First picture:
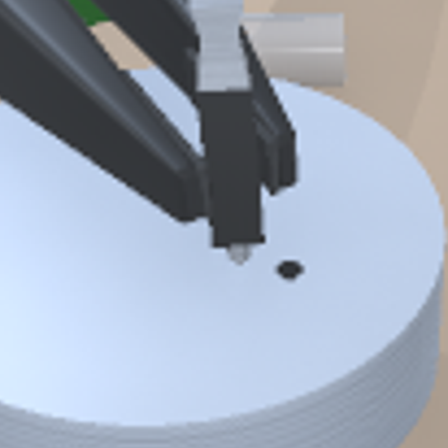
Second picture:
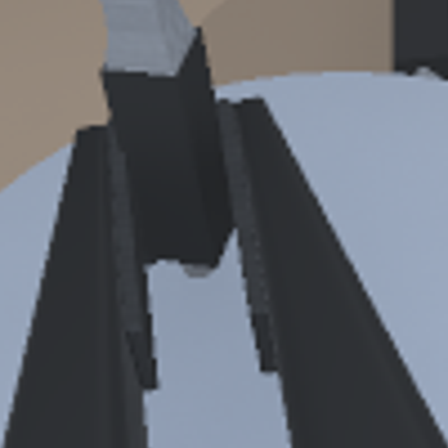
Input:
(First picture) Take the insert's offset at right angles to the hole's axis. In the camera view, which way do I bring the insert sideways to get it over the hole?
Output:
To the right
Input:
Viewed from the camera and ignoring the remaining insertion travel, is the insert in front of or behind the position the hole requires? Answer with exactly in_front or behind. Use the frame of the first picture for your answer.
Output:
behind
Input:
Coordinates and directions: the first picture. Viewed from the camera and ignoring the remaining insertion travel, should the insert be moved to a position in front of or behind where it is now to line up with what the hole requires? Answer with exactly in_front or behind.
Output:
in_front
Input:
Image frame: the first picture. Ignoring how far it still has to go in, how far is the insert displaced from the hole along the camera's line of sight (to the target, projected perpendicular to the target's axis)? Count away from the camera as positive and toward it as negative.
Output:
+1.8 mm
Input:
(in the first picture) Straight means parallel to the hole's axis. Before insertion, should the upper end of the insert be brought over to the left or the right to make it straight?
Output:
right
